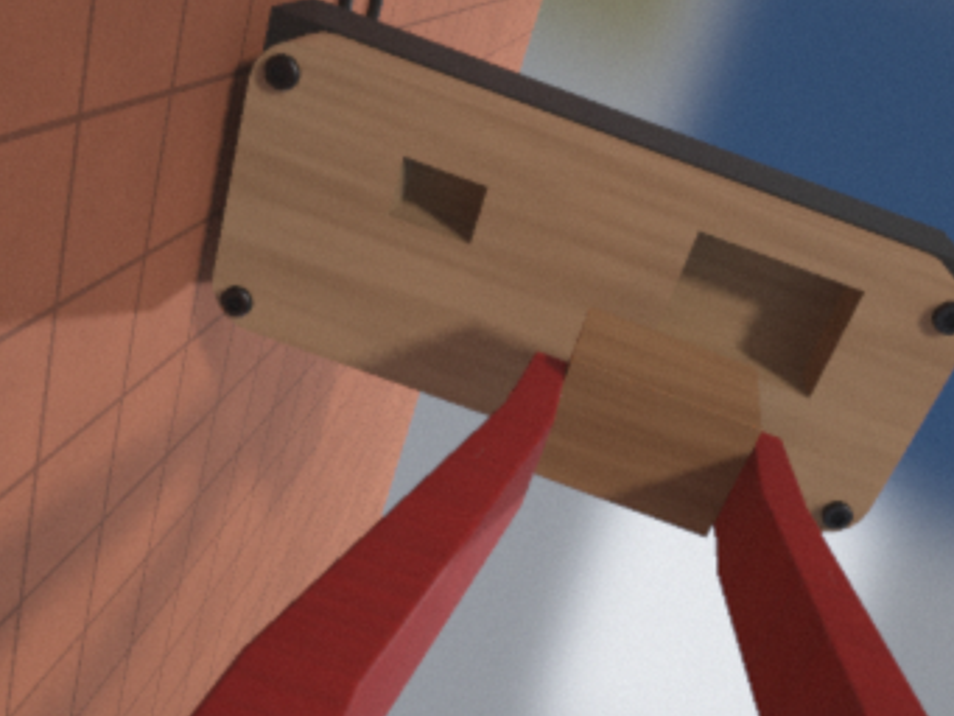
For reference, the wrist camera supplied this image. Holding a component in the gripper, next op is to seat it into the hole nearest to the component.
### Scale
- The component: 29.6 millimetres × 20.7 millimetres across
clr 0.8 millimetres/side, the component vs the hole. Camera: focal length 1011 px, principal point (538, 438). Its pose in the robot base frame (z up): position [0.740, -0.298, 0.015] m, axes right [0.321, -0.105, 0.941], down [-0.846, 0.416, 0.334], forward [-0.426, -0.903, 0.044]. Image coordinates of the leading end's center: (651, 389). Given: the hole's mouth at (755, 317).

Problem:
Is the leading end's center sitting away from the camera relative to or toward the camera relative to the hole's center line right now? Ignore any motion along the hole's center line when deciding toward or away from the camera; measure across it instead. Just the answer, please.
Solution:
Away
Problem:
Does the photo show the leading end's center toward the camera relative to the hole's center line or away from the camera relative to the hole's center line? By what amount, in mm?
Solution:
Away, 5.3 mm
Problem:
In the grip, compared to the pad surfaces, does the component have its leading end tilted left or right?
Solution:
Right
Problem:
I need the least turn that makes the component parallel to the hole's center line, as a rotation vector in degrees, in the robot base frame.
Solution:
[2, 0, -1]
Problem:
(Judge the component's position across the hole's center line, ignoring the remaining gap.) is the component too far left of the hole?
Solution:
yes
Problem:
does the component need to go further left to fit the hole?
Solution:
no
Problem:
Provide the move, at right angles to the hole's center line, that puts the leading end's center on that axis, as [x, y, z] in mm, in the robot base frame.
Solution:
[13.1, 0.6, 14.6]
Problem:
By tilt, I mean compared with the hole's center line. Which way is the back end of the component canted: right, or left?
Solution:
It's canted left.
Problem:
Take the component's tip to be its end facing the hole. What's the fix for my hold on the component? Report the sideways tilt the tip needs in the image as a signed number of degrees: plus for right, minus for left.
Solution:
-2°
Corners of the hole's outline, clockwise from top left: (698, 230), (865, 291), (809, 398), (651, 341)
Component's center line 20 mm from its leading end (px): (642, 442)
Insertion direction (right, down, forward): [0.12, -0.45, 0.88]
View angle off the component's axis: 24°
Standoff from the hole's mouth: 16.4 mm
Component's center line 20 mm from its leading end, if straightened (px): (648, 443)
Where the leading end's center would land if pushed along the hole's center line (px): (652, 353)
